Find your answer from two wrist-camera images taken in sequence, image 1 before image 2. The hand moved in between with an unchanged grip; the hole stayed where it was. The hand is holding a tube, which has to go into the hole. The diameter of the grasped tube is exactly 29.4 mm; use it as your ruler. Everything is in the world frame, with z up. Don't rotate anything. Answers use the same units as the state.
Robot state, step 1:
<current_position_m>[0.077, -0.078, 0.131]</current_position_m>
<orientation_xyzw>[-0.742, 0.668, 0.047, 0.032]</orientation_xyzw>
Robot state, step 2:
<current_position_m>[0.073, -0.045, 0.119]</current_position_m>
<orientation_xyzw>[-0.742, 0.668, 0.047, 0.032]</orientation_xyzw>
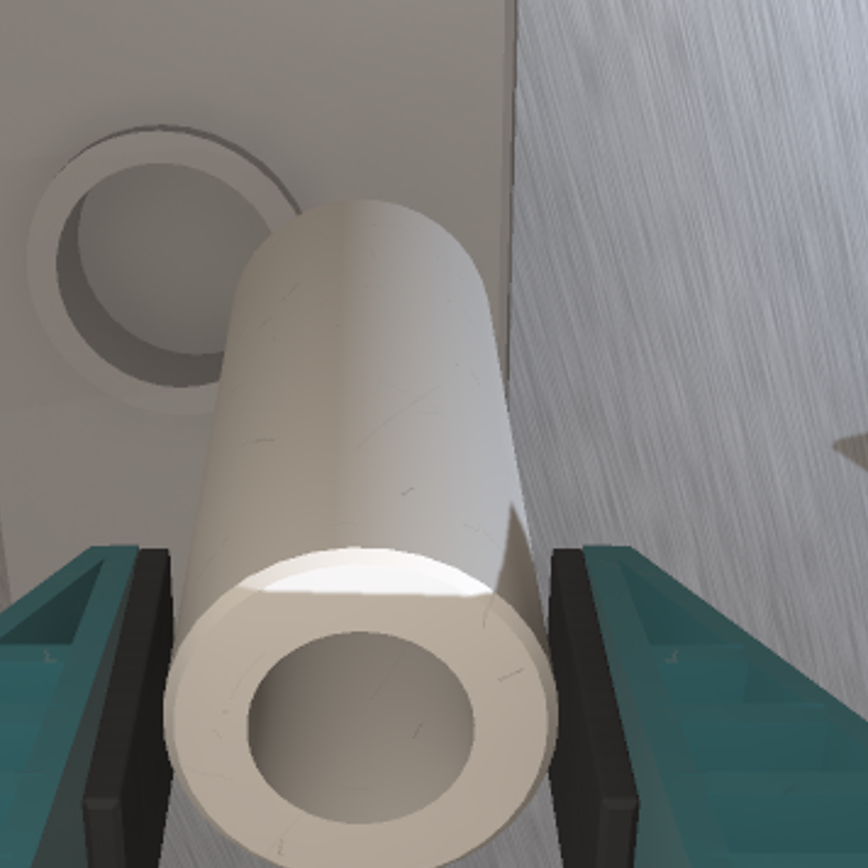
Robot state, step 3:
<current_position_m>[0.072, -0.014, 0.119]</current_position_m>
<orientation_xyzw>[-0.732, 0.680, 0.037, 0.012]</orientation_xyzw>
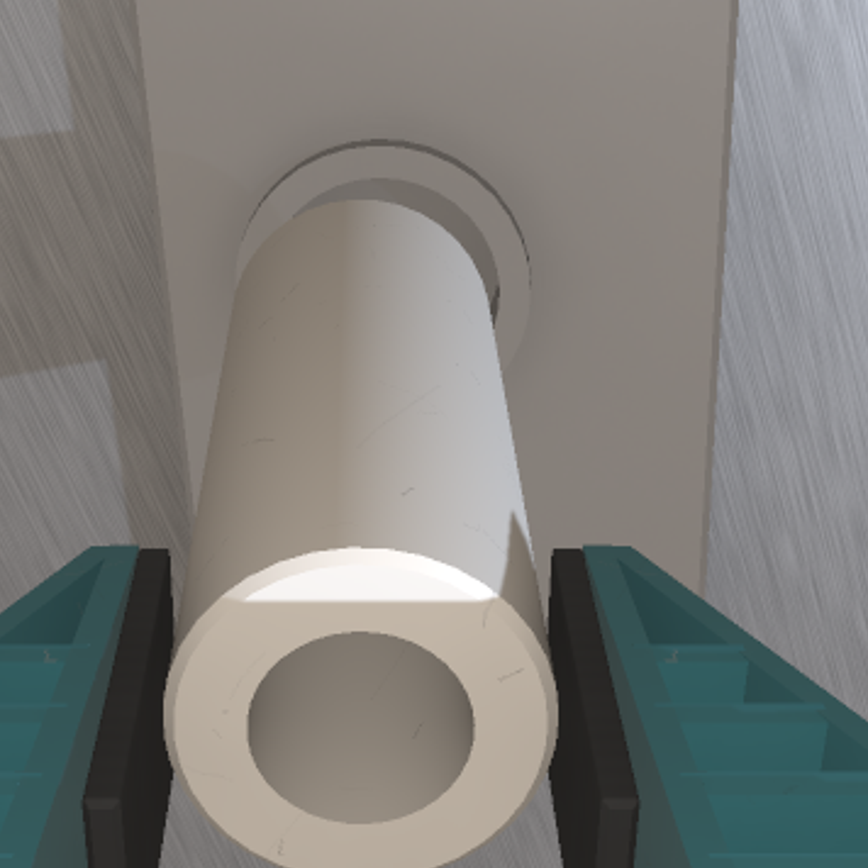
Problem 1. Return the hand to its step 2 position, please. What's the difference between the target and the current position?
[0.001, -0.031, 0.000]
